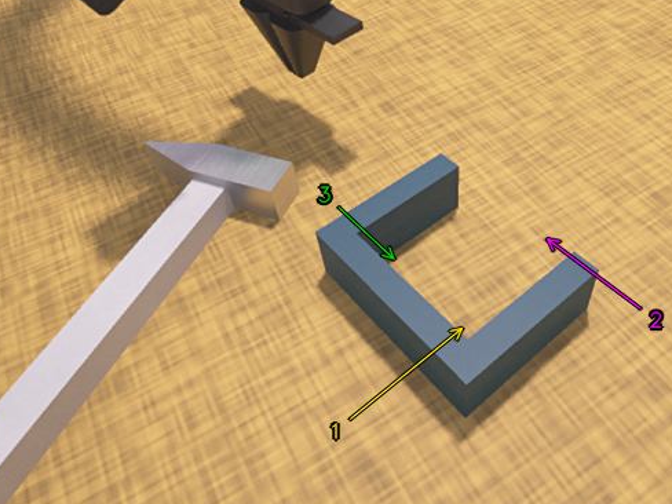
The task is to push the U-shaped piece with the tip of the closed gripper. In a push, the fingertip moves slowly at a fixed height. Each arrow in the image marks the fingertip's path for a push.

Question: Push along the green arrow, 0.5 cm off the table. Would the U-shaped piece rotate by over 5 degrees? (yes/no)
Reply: no
